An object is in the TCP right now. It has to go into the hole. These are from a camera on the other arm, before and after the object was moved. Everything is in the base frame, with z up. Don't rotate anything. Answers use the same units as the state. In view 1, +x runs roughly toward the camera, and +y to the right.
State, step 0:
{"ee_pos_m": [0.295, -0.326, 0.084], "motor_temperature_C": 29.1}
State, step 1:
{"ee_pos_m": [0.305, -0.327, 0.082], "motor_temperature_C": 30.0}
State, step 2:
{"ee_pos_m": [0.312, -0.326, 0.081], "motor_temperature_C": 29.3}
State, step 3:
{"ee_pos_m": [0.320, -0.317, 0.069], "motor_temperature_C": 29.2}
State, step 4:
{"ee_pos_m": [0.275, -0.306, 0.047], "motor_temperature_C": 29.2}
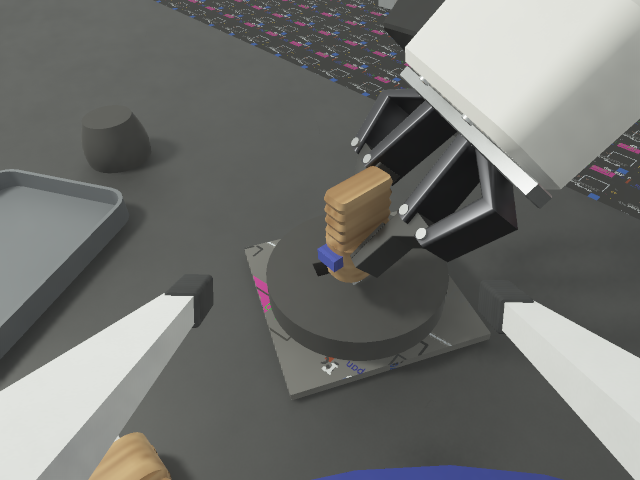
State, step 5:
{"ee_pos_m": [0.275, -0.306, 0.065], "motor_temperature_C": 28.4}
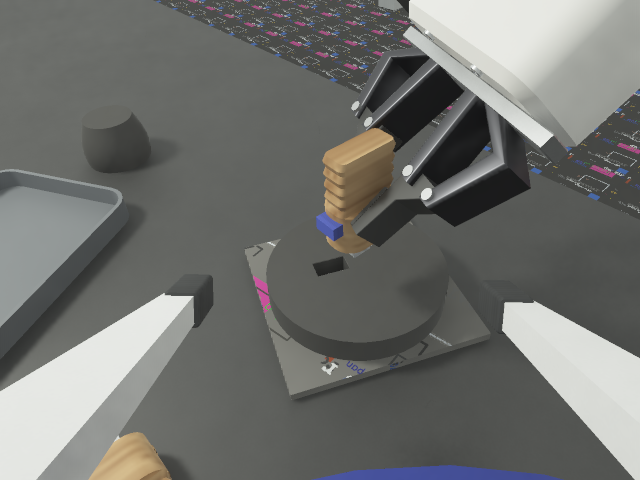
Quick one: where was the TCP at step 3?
[0.320, -0.317, 0.069]
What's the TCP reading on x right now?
0.275 m
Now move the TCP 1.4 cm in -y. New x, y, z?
[0.275, -0.320, 0.065]
